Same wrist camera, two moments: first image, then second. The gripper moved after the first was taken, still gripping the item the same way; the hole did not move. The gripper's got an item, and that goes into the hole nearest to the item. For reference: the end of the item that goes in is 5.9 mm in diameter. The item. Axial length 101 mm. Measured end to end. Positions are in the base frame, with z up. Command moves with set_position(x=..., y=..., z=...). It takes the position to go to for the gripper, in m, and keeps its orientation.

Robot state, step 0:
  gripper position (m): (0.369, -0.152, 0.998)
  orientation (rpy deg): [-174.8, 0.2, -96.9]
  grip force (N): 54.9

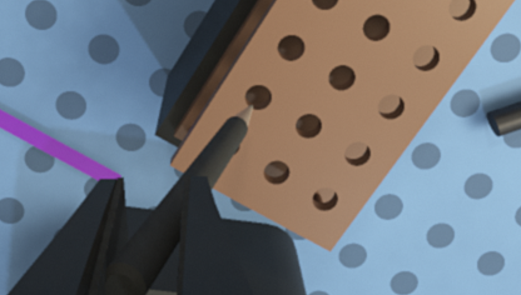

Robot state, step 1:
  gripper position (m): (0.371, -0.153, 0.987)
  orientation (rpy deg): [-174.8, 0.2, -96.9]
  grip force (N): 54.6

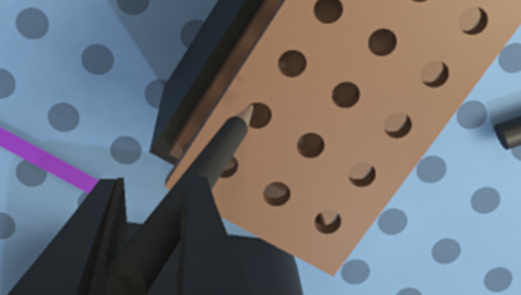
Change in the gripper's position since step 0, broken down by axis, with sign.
(0.002, -0.001, -0.011)
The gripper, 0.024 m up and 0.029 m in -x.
set_position(x=0.342, y=-0.153, z=1.011)
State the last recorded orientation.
[-174.8, 0.2, -96.9]
